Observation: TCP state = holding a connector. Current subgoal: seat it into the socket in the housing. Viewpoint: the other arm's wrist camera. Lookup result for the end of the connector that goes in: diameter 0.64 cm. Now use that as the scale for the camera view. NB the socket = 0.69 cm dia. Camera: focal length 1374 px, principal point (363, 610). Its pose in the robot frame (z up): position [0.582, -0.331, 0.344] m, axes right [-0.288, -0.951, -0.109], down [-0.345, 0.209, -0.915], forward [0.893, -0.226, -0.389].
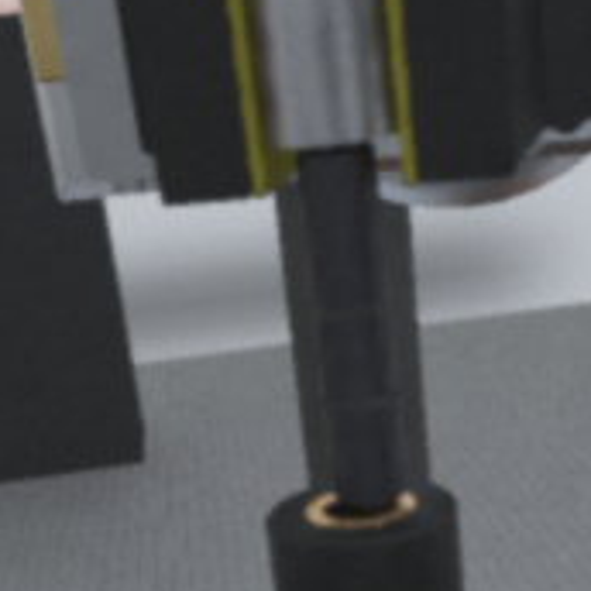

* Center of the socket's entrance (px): (360, 507)
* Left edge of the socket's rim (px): (321, 511)
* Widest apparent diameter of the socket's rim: 79 px
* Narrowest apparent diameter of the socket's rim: 27 px
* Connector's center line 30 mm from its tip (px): (333, 137)
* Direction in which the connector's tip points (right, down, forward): [0.10, 0.91, 0.41]
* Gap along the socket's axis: 0.8 mm
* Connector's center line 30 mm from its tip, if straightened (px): (333, 137)
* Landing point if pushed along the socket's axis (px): (373, 511)
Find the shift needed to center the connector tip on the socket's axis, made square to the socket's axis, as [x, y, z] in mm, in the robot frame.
[1.8, 0.6, 0.0]
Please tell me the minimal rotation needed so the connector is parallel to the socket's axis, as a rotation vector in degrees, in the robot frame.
[0, 0, 0]
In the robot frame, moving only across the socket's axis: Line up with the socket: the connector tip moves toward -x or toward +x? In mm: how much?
+x, 1.8 mm
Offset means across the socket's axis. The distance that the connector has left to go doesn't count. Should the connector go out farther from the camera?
Yes
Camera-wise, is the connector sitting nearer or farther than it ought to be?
nearer
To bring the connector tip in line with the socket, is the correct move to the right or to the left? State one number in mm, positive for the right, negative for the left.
-1.1
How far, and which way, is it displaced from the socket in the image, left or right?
1.1 mm right
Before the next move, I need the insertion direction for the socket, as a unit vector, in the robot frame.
[0.02, 0.00, -1.00]
